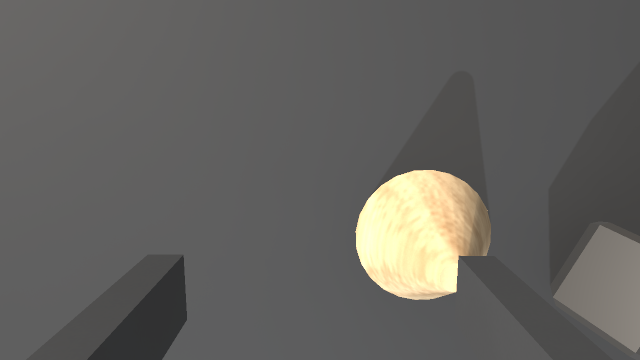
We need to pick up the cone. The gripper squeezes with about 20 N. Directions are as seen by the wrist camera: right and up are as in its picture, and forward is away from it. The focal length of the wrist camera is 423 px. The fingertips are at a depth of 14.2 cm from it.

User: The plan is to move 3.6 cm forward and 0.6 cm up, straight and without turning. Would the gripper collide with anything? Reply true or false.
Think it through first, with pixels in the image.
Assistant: Path of the gripper's tip: (320, 286) to (320, 249)
Height above the table: 8.5 cm to 4.8 cm
After 3.1 cm, a finger hits the cone at (445, 266).
Answer: true

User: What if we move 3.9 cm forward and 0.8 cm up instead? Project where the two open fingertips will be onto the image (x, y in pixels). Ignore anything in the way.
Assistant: (215, 244) and (427, 245)

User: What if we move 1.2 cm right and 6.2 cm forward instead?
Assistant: (252, 253) and (439, 254)

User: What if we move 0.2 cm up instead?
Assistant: (186, 281) and (454, 282)

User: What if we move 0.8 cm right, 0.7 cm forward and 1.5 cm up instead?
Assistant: (214, 237) and (470, 238)

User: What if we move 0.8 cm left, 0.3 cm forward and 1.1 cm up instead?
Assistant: (165, 252) and (428, 253)

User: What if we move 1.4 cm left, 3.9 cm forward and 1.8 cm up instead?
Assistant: (183, 220) and (394, 221)

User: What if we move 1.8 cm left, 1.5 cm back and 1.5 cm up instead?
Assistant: (111, 246) and (411, 248)
